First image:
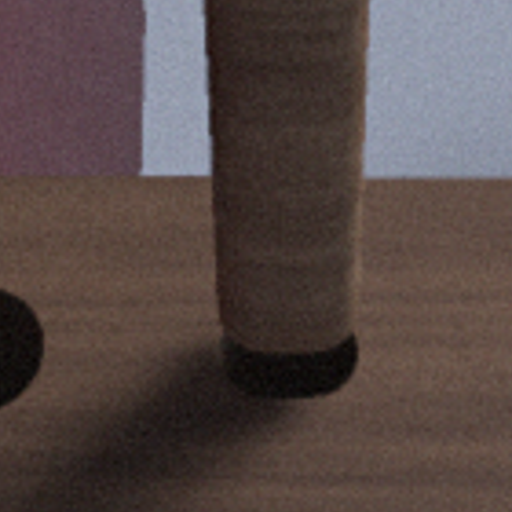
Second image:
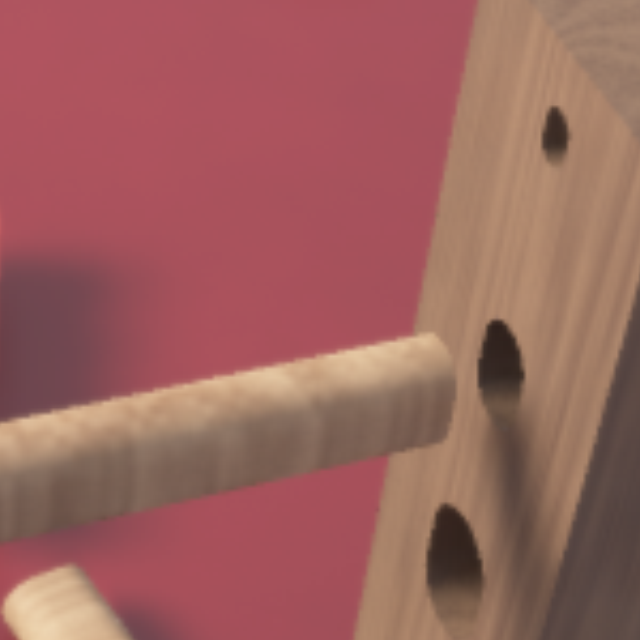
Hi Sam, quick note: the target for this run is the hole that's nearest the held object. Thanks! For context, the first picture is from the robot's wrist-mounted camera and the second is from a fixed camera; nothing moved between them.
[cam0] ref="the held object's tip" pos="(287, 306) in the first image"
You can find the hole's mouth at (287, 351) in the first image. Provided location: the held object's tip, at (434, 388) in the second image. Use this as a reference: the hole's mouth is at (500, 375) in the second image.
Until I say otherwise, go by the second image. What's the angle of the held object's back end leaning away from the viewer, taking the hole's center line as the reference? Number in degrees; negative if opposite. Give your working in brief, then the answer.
Tip at (434, 388)
30 mm back along its center line: (133, 454)
If it were straight, that would be at (133, 454)
The difference has a component of 0.0 px toward the viewer
At about 3.21 px/mm, that's 0.0 / 3.21 = 0.0 mm
Its back end leans asin(0.0 / 30) = 0° that way
Answer: 0
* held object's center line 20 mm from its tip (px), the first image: (287, 168)
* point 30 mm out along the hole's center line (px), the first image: (286, 146)
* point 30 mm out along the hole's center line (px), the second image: (205, 439)
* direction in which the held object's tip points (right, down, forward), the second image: [0.90, -0.21, 0.38]
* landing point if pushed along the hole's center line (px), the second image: (499, 374)
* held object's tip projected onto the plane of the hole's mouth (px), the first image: (287, 349)
